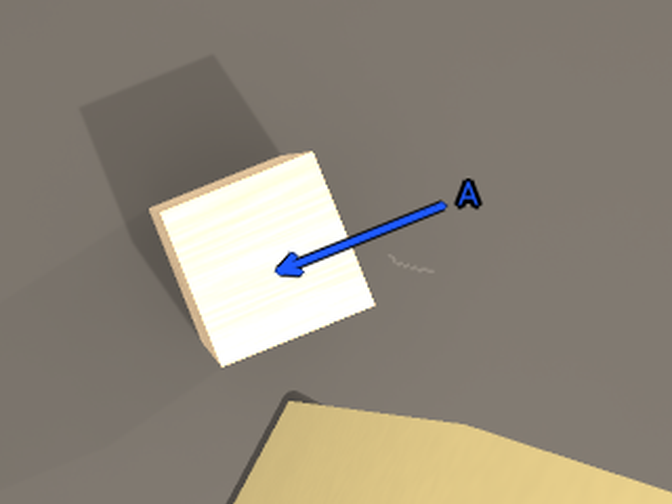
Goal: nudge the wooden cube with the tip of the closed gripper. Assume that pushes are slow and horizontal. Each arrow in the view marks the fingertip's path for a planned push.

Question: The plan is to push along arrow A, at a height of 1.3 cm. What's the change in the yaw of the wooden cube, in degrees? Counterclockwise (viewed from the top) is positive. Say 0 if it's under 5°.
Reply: -26
